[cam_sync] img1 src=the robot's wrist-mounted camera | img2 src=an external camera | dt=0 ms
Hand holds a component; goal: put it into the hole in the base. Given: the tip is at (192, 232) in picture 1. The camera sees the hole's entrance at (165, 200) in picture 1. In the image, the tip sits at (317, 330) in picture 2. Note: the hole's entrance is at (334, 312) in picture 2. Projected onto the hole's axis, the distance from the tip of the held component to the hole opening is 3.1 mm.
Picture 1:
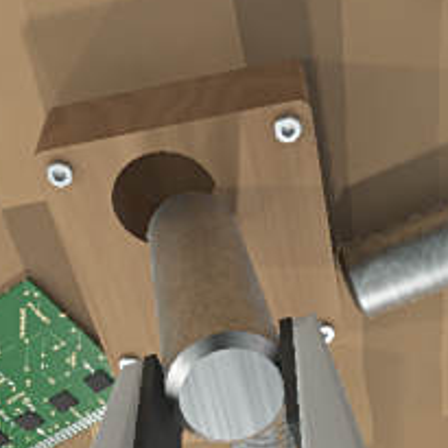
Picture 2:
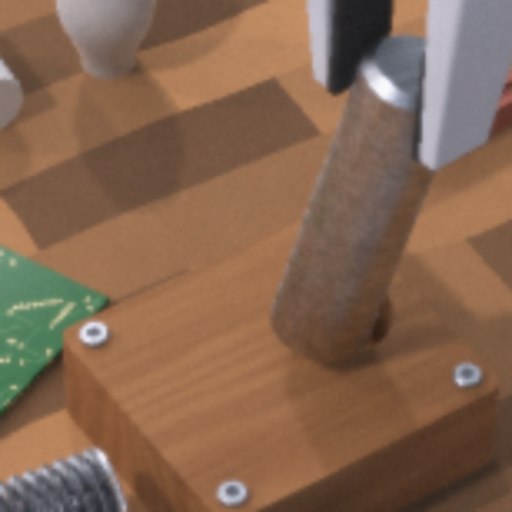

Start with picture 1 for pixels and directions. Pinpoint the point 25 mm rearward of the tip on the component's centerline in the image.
(202, 274)

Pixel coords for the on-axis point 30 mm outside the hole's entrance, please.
(160, 276)

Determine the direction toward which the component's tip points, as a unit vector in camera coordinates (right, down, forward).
[-0.12, -0.50, 0.86]

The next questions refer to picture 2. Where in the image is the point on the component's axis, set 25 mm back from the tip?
(348, 247)

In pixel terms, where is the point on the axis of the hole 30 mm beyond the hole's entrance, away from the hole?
(338, 208)

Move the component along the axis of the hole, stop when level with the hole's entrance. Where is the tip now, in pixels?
(316, 341)

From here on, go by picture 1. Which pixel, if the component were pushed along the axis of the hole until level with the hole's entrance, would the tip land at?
(192, 225)

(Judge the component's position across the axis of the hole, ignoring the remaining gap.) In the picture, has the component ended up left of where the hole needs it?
No

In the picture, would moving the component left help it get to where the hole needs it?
Yes

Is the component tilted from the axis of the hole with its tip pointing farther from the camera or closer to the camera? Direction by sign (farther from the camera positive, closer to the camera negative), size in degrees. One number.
13

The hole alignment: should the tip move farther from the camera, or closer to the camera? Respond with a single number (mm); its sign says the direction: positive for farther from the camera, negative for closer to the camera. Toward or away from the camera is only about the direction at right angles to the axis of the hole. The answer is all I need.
-6.1

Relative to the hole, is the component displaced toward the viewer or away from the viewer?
Away from the viewer

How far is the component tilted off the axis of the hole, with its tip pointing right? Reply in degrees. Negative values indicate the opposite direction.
-5

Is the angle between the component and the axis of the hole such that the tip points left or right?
Left

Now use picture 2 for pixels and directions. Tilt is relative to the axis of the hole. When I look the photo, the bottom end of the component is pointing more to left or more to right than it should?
left

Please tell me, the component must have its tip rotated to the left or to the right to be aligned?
To the right.
